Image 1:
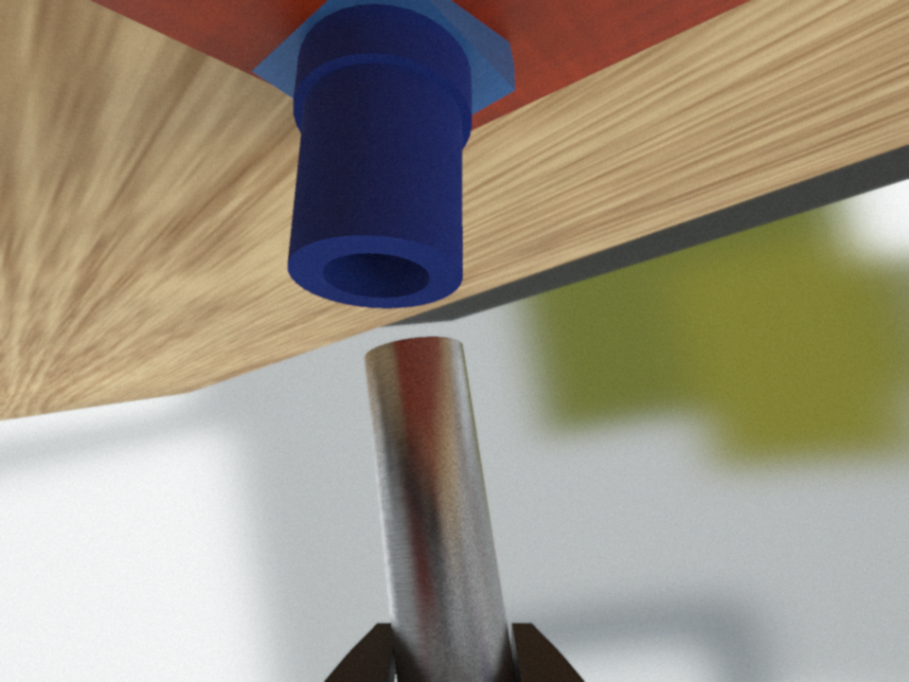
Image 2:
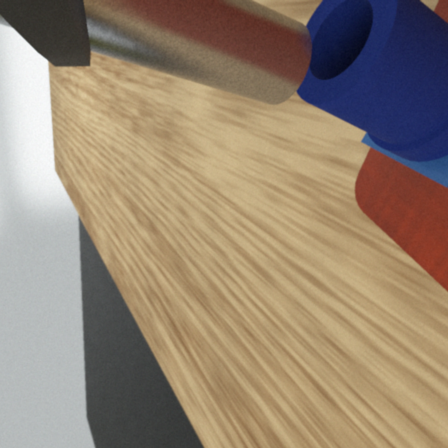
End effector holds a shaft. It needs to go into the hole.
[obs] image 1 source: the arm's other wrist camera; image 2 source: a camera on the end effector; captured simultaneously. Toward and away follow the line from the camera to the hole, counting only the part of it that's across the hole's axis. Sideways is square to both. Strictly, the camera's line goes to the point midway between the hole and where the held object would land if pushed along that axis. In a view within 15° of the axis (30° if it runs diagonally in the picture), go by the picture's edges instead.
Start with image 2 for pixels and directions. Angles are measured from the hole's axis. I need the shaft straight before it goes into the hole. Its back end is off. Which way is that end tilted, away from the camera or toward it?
Toward the camera.

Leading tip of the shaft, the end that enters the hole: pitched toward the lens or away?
Away

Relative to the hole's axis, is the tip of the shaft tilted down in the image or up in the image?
Up

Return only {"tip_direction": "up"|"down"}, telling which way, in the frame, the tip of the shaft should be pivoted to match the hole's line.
{"tip_direction": "down"}
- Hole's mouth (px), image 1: (376, 277)
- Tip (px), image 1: (414, 352)
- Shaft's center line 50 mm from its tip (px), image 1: (452, 644)
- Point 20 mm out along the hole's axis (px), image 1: (371, 385)
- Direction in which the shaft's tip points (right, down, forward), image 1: [-0.15, -0.94, 0.29]
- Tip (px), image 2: (281, 64)
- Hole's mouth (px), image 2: (338, 39)
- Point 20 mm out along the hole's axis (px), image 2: (278, 1)
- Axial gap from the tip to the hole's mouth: 11.8 mm
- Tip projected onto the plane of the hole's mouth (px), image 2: (315, 82)
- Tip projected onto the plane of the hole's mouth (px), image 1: (415, 295)

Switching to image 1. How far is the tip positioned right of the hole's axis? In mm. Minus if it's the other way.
7.4

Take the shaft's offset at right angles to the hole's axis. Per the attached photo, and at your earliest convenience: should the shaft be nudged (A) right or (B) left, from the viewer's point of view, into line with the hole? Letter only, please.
B
